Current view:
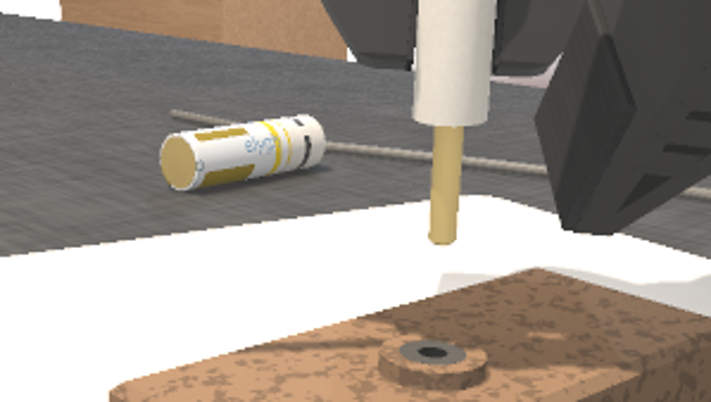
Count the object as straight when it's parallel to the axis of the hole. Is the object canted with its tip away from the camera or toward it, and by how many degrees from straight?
Tip away from the camera, 4°
